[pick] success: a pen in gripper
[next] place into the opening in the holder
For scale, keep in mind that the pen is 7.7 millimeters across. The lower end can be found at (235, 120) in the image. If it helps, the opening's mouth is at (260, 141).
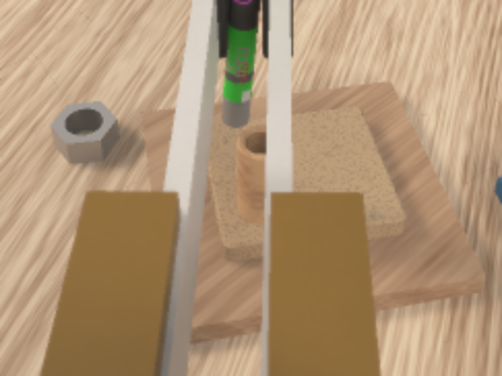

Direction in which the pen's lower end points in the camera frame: [-0.09, 0.80, 0.59]
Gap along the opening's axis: 4.7 mm
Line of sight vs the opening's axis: 44 degrees
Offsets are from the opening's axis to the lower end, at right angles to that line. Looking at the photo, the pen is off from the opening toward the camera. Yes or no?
No
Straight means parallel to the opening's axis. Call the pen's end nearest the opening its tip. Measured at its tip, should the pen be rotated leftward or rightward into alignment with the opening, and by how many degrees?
Rightward, 4°
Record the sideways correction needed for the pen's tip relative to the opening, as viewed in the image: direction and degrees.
Right, 4°
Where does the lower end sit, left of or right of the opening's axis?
Left
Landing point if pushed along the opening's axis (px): (235, 132)
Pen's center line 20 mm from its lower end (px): (239, 64)
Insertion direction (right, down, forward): [-0.03, 0.79, 0.61]
